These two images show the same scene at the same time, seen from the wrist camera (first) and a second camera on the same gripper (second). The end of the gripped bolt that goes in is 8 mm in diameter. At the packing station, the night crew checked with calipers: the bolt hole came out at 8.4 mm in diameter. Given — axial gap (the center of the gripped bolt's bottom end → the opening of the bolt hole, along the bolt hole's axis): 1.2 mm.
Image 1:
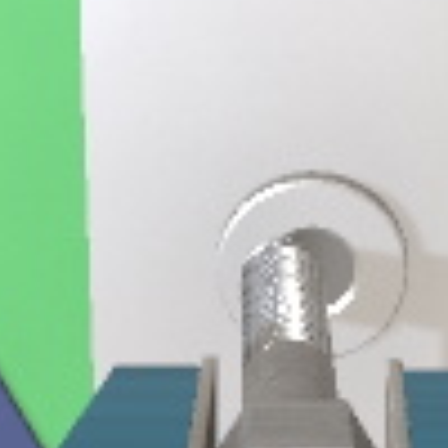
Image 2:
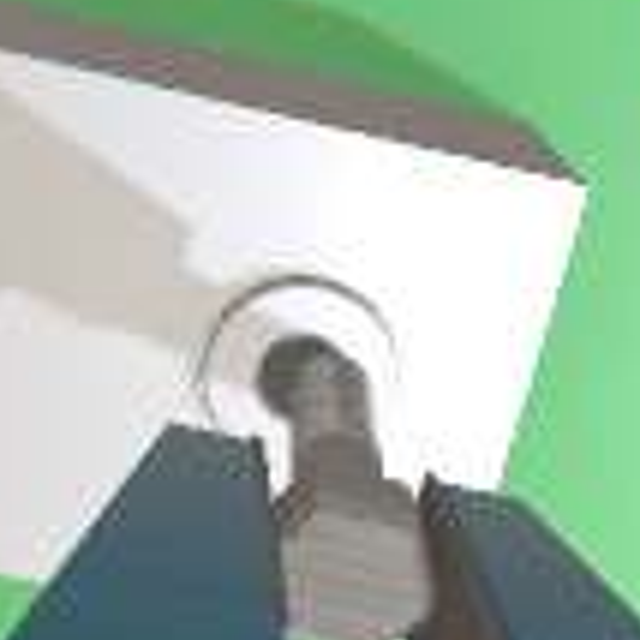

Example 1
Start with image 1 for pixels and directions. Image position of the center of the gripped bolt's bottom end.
(281, 275)
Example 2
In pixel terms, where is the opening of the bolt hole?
(312, 272)
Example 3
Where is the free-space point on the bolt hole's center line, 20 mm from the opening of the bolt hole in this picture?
(310, 374)
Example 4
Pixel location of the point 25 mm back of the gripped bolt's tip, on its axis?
(291, 410)
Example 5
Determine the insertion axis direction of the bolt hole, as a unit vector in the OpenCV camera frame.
[0.00, -0.18, 0.98]
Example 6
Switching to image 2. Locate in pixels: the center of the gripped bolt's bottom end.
(331, 392)
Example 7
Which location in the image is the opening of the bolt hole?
(301, 379)
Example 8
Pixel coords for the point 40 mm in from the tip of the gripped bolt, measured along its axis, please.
(342, 576)
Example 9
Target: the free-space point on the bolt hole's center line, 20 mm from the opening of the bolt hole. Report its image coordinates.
(314, 460)
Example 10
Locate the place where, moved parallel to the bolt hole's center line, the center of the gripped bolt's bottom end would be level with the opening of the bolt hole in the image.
(330, 387)
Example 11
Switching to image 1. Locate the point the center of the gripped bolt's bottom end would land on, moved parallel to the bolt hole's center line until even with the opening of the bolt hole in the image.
(281, 270)
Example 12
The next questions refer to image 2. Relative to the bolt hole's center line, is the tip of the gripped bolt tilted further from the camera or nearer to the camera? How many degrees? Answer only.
Further, 1.5 degrees
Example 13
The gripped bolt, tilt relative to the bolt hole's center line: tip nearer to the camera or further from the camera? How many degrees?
Further, 1.5 degrees
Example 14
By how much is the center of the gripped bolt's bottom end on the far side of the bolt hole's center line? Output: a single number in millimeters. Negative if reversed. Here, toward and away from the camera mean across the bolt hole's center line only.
1.4
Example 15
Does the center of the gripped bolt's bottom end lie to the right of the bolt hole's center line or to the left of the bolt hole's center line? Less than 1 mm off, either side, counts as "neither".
Right
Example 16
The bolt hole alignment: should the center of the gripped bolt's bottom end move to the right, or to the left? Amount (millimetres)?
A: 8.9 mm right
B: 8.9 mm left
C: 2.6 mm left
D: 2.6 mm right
C
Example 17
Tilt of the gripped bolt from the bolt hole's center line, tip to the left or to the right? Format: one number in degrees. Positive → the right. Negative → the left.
2.9
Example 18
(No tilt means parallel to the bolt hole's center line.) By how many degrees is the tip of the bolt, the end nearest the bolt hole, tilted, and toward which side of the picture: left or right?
2.9° to the right
